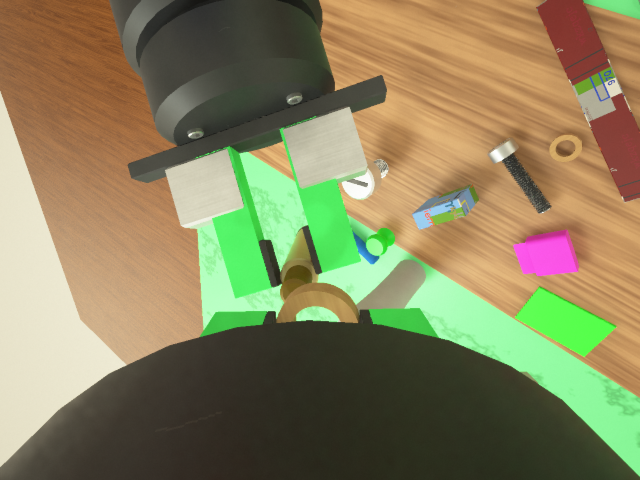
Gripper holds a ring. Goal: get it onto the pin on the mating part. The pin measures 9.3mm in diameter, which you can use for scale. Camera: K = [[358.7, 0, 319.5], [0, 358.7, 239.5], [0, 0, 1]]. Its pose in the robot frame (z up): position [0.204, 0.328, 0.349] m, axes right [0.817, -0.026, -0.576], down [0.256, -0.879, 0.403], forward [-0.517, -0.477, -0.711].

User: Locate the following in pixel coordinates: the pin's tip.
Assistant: (294, 294)
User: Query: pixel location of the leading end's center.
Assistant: (320, 318)
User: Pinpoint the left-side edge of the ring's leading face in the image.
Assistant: (281, 310)
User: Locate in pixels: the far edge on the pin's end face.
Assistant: (292, 304)
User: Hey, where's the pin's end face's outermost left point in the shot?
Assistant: (282, 292)
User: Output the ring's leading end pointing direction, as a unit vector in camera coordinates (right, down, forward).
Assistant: [0.13, -0.25, 0.96]
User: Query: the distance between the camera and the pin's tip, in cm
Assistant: 11.0 cm
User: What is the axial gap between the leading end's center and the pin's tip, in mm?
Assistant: 12.2
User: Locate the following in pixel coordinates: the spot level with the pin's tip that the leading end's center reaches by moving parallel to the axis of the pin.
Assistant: (321, 300)
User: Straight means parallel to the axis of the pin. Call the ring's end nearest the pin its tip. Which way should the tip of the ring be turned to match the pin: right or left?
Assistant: Left
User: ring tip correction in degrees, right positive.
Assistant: -5
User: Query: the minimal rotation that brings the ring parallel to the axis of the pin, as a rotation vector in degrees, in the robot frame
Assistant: [-1, 5, -1]
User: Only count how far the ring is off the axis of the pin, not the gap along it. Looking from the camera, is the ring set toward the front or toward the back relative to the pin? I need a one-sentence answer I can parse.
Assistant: It is set toward the back.
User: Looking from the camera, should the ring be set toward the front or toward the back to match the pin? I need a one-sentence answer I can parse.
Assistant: It should be set toward the front.
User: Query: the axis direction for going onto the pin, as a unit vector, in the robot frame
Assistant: [-0.53, -0.26, -0.81]
